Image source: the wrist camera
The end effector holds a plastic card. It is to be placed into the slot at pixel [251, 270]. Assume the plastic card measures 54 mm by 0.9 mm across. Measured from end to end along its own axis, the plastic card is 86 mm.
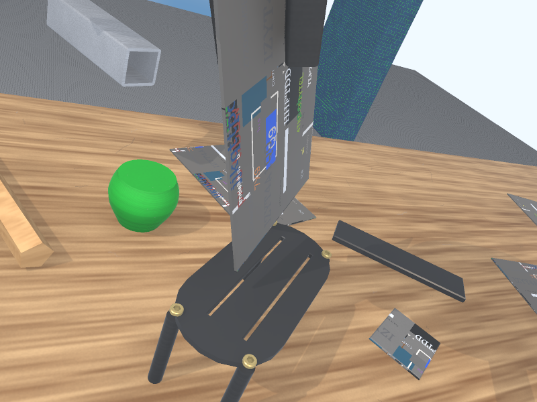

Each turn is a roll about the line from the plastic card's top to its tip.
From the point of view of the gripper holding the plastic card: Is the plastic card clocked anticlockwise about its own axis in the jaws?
no
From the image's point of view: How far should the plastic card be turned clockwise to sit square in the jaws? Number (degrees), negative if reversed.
-29
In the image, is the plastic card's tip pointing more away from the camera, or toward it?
away
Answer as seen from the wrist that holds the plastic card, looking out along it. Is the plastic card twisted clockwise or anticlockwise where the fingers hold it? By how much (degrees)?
clockwise, 29°
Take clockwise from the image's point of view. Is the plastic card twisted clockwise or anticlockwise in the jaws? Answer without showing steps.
clockwise
